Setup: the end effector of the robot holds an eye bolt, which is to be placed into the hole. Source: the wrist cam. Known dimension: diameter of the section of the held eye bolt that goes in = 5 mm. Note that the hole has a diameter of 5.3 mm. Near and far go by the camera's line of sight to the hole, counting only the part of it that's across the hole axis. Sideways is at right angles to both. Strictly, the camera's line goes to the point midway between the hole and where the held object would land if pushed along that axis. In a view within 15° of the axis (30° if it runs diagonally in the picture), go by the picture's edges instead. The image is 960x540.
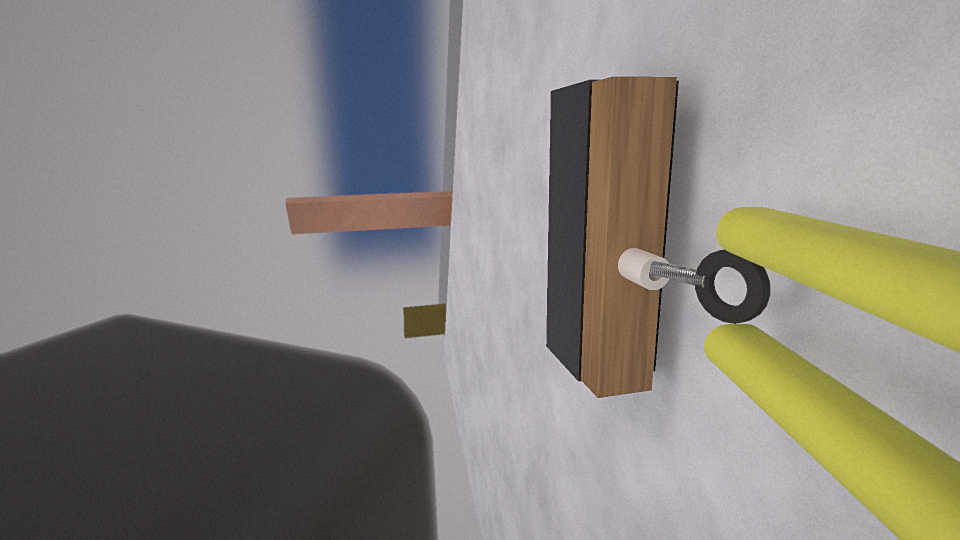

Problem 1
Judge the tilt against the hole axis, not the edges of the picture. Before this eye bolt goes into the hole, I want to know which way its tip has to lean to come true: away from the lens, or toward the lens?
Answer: Away from the lens
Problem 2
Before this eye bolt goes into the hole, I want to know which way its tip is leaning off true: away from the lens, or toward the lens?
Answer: Toward the lens
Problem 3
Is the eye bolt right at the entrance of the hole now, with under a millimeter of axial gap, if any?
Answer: Yes
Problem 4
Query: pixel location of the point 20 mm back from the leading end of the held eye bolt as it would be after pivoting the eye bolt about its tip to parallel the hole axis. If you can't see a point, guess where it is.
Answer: [691, 283]
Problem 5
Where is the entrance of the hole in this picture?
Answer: [655, 273]
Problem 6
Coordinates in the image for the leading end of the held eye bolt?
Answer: [653, 267]
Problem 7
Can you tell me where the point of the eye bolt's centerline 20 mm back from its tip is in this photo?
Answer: [706, 280]
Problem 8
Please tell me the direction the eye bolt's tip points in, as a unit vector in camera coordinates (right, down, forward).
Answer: [-0.50, -0.20, 0.84]
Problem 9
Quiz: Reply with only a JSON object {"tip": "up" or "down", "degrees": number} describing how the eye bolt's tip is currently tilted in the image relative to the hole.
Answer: {"tip": "down", "degrees": 7}
